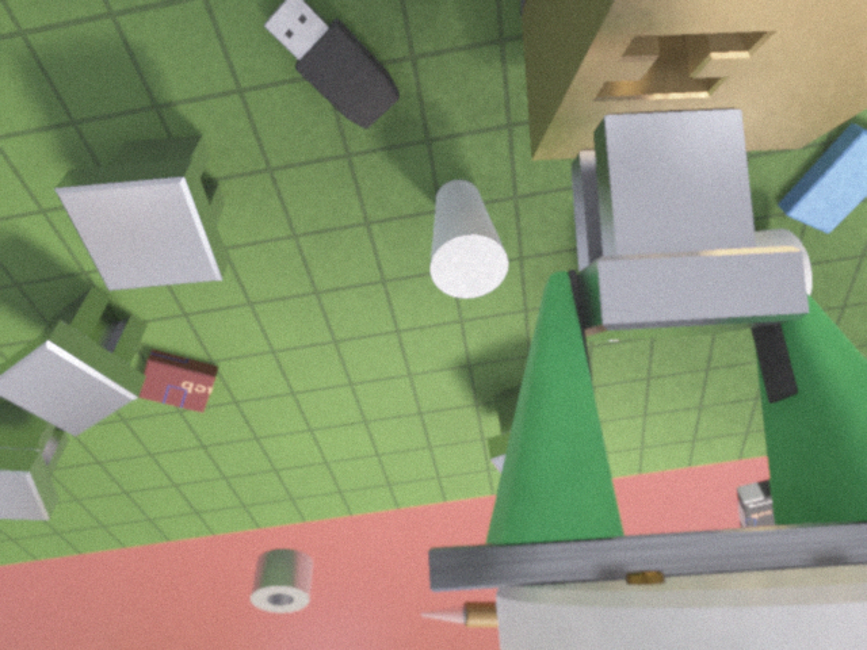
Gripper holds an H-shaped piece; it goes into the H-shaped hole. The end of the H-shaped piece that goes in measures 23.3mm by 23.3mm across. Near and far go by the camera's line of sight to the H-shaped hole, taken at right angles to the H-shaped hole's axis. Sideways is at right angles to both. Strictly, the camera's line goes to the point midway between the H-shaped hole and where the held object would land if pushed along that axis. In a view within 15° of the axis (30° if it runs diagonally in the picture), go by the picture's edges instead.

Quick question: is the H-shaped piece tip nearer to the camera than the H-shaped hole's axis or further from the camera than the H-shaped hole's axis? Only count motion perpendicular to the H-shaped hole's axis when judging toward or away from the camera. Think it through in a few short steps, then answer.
Leading end at (647, 135), H-shaped hole at (675, 69)
Gap along the axis ≈ 13.0 mm
Pushed straight in, it lands at (641, 68)
Its miss has a component of 8.4 px nearer to the camera
Scale that way ≈ 2.33 px/mm
Offset = 8.4 / 2.33 = 3.6 mm
Final answer: nearer
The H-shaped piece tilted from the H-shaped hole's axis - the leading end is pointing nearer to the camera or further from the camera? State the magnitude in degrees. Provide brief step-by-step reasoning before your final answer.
If it were straight, the H-shaped piece would be seen about 70° from end-on
It's seen about 70° from end-on
Its tail end leans 70 - 70 = 0°
Final answer: 0°
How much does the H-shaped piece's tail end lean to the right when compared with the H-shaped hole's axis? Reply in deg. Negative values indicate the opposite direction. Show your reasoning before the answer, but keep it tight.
Leading end at (647, 135)
30 mm back along its center line: (661, 293)
If it were straight, that would be at (661, 293)
The difference has a component of 0.9 px to the right
At about 5.83 px/mm, that's 0.9 / 5.83 = 0.2 mm
Its tail end leans asin(0.2 / 30) = 0° that way
Final answer: 0
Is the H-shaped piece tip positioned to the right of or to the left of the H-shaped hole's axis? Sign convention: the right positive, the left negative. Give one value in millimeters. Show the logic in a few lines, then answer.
Leading end at (647, 135), H-shaped hole at (675, 69)
Gap along the axis ≈ 13.0 mm
Pushed straight in, it lands at (641, 68)
Its miss has a component of 33.7 px to the left
Scale that way ≈ 5.71 px/mm
Offset = 33.7 / 5.71 = 5.9 mm
Final answer: -5.9
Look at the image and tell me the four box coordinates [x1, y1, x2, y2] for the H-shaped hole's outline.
[599, 33, 762, 99]
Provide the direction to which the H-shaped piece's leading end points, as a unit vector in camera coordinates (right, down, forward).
[-0.06, -0.99, 0.09]
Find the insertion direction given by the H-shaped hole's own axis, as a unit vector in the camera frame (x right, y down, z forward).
[-0.05, -0.99, 0.09]
